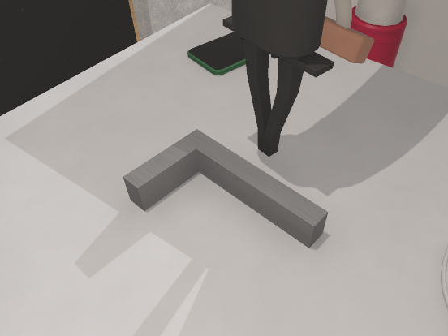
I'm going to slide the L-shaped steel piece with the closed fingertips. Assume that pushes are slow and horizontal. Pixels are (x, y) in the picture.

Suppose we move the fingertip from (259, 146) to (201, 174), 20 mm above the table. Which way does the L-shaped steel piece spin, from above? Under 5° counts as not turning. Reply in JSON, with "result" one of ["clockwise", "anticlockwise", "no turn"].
{"result": "anticlockwise"}
